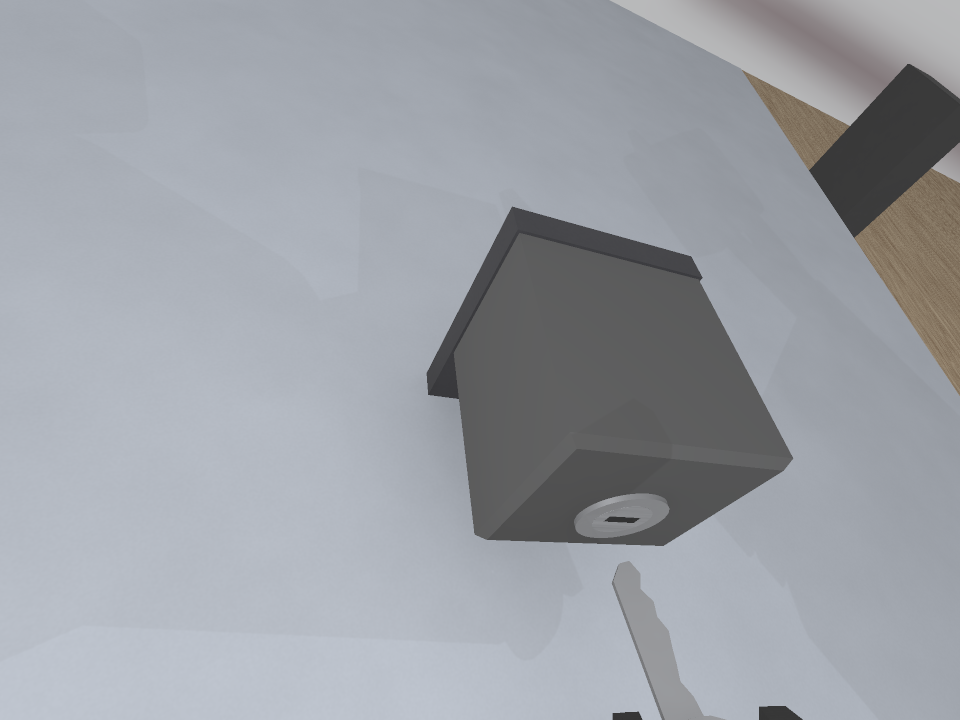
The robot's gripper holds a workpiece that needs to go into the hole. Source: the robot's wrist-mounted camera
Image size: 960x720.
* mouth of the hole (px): (622, 519)
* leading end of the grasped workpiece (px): (623, 563)
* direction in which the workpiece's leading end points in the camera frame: [-0.24, -0.79, 0.57]
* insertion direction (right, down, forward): [-0.12, -0.78, 0.62]
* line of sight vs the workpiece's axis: 78 degrees
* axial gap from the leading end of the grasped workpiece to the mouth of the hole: 8 mm
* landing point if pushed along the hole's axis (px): (613, 525)
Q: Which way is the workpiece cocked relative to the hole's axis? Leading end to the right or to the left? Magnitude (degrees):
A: 6 degrees left
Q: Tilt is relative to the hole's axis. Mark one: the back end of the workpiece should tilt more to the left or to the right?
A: left
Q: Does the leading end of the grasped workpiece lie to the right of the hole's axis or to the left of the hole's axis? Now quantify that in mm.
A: 2 mm left
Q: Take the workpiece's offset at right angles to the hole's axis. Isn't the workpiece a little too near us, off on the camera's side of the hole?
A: No
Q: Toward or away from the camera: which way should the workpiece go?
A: Toward the camera
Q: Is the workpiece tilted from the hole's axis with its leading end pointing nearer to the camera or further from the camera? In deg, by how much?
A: 4 degrees nearer
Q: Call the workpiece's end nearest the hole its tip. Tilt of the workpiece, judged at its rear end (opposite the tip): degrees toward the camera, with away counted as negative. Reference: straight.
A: -4°
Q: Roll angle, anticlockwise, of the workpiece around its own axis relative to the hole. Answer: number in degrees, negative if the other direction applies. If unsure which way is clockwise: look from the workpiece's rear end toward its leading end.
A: 23
